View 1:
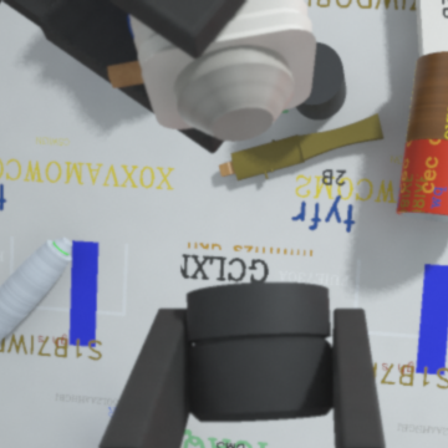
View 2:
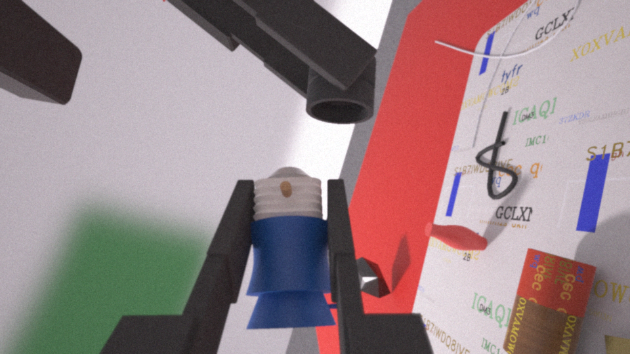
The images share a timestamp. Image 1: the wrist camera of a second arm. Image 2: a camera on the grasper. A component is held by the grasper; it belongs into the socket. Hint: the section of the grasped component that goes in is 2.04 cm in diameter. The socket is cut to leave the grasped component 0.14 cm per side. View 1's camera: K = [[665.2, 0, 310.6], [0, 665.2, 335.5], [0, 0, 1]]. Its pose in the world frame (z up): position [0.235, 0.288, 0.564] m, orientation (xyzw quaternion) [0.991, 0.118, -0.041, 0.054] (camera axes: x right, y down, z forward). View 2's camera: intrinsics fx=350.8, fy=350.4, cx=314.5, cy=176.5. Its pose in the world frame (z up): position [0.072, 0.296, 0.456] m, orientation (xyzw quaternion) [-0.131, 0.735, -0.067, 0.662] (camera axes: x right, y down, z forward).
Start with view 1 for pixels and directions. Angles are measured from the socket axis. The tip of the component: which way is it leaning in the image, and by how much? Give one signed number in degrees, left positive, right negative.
-11°

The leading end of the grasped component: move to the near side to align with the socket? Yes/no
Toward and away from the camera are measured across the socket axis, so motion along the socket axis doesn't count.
No

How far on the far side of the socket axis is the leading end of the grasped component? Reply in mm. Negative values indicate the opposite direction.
-17.5

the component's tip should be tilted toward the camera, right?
no

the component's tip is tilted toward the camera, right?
yes
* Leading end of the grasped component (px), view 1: [242, 125]
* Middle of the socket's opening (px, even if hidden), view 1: [258, 293]
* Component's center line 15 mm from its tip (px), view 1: [223, 47]
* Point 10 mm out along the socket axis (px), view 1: [256, 242]
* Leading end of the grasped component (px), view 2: [289, 172]
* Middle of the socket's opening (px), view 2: [339, 112]
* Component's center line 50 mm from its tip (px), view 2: [291, 310]
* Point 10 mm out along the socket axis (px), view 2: [337, 136]
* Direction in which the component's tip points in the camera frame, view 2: [-0.04, -0.93, 0.37]
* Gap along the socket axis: 26.3 mm
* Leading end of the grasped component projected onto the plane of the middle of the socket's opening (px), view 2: [295, 108]
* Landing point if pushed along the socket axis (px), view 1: [249, 278]

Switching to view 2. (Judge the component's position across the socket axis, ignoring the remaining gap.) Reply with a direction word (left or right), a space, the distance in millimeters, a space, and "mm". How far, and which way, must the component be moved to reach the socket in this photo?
right 17.5 mm

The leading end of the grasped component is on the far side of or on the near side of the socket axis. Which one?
Near side

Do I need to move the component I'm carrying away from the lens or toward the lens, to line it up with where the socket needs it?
I need to move it away from the lens.

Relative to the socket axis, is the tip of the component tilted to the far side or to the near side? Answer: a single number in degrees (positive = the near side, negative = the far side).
-11
